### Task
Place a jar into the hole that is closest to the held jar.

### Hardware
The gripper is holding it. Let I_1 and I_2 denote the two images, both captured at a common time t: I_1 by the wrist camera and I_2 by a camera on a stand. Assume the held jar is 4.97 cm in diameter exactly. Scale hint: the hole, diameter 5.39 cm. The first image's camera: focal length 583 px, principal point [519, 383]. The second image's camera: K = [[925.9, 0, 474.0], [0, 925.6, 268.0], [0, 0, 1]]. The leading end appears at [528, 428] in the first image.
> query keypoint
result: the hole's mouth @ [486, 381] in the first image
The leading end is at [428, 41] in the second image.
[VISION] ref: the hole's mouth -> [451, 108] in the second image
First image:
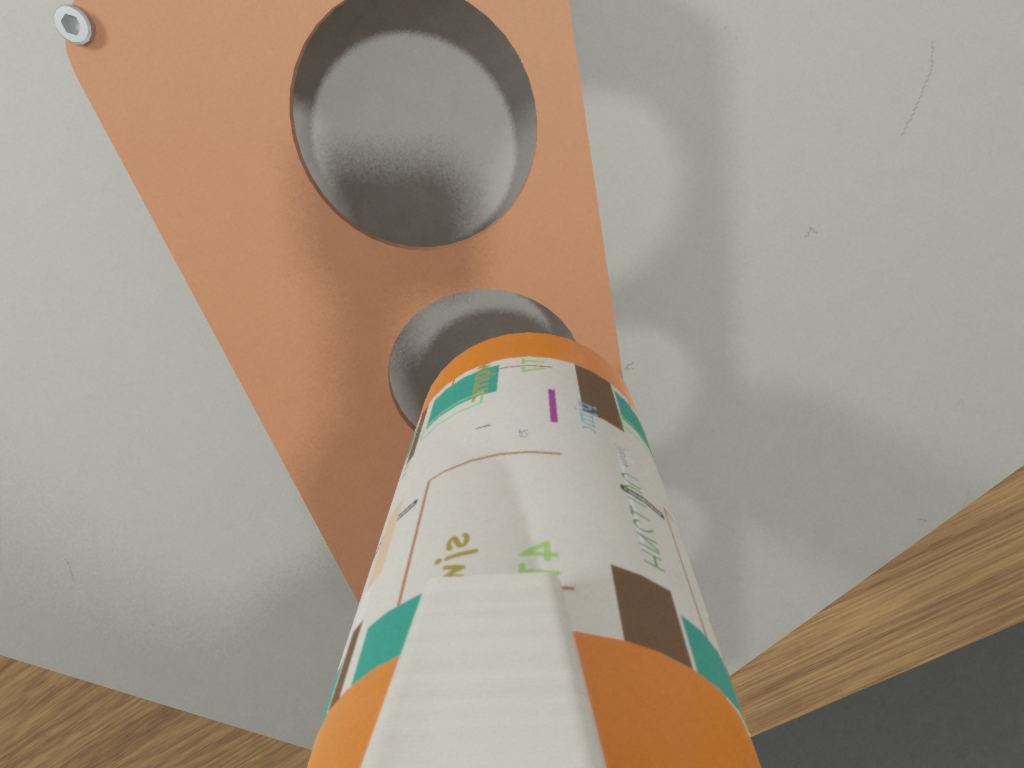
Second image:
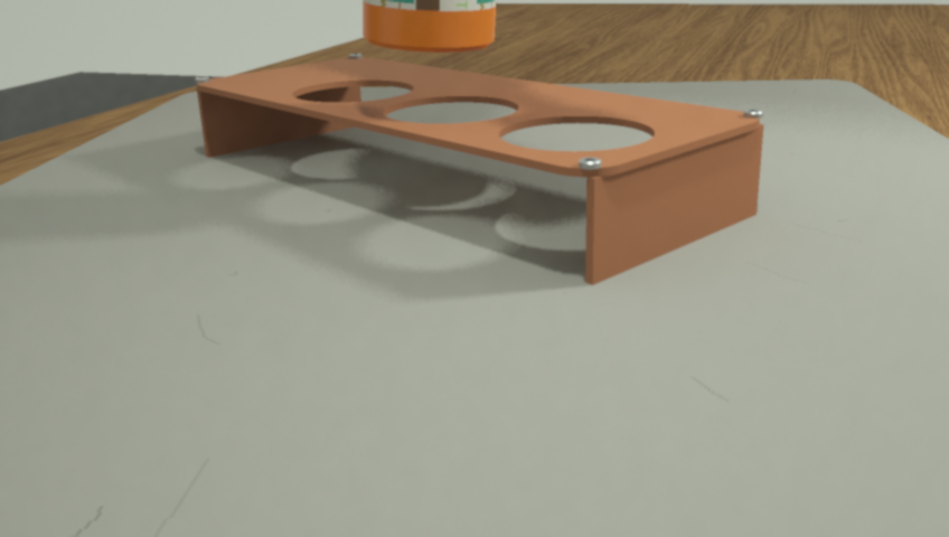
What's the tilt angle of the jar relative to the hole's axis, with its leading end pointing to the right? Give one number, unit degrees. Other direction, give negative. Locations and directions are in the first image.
+3
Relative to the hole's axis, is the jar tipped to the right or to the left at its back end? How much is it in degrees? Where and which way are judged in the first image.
left, 3 degrees
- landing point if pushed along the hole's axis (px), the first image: [523, 371]
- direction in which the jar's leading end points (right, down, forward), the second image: [-0.04, 0.92, 0.39]
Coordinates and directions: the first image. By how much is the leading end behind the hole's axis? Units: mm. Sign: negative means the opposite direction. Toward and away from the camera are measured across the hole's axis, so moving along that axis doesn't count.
-2.5
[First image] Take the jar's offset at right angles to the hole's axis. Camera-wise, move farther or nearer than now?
Farther
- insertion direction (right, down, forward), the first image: [-0.04, -0.50, 0.86]
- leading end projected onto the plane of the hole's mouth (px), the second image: [432, 113]
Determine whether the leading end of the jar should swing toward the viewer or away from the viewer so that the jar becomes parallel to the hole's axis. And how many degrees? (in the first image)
toward, 4 degrees
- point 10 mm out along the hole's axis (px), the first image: [486, 400]
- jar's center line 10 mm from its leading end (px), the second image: [429, 14]
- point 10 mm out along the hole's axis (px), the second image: [450, 83]
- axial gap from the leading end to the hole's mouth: 27.3 mm
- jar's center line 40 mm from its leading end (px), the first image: [530, 548]
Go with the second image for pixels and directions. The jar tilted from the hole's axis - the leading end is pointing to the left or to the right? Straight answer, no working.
left
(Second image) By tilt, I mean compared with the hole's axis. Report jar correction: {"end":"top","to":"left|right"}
{"end":"top","to":"left"}
